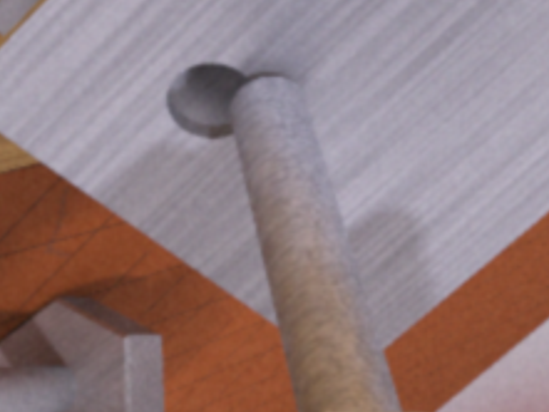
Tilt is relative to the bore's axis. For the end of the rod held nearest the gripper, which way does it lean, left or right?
right
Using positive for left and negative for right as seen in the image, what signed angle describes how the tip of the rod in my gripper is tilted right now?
11°
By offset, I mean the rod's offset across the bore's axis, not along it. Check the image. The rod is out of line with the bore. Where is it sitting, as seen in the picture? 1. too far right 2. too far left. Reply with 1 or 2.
1
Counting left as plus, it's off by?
-3.6 mm
